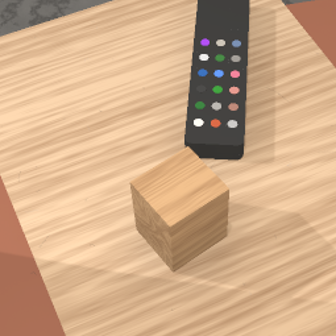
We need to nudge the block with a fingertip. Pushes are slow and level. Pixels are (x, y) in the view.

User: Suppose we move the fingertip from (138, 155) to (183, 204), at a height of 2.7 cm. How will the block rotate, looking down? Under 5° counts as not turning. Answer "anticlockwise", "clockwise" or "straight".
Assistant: clockwise
